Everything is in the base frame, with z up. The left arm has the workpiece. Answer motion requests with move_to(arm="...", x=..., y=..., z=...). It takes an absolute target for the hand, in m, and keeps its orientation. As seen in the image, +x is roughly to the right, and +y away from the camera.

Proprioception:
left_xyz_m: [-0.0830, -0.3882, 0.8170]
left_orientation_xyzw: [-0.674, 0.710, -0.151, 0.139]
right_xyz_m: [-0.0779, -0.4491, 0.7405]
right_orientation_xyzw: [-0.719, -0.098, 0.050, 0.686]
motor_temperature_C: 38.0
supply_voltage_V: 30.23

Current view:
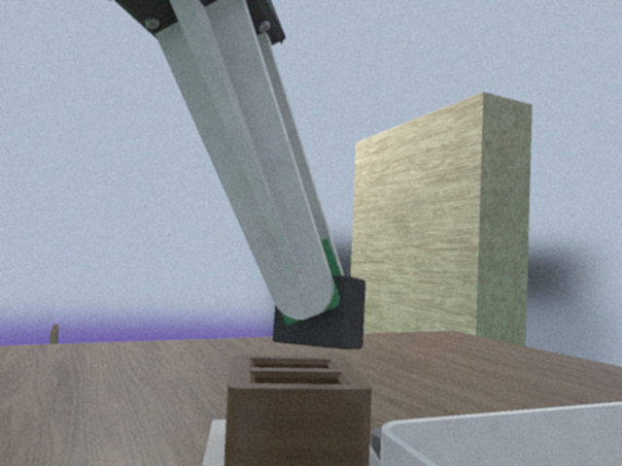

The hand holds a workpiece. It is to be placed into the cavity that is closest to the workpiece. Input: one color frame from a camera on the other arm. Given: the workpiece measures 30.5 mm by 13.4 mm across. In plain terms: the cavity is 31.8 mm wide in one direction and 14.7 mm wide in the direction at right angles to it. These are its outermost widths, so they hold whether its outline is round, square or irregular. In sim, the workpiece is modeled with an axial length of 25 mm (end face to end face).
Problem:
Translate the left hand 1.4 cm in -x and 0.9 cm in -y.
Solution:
move_to(arm="left", x=-0.0970, y=-0.3972, z=0.8170)
